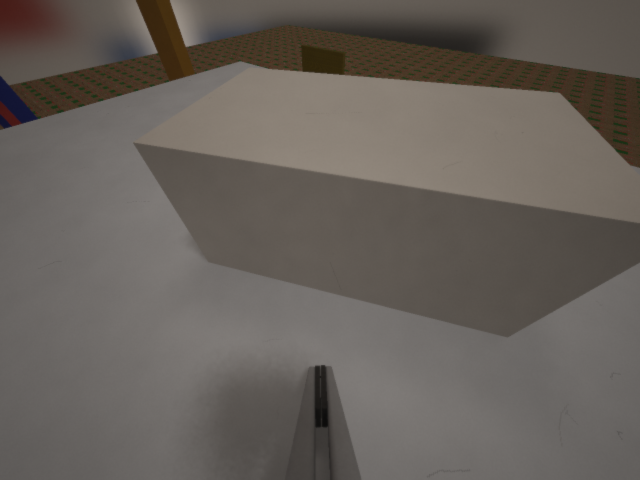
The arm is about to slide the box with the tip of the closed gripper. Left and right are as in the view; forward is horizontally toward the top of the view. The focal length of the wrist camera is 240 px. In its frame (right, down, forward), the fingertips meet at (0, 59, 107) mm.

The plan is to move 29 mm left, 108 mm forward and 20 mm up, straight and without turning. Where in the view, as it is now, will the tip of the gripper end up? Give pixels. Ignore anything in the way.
(276, 187)

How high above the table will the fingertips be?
28 mm

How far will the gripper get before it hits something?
About 49 mm

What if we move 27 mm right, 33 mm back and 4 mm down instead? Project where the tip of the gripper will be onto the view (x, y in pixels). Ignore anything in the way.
(394, 475)

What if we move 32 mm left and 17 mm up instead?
(236, 363)
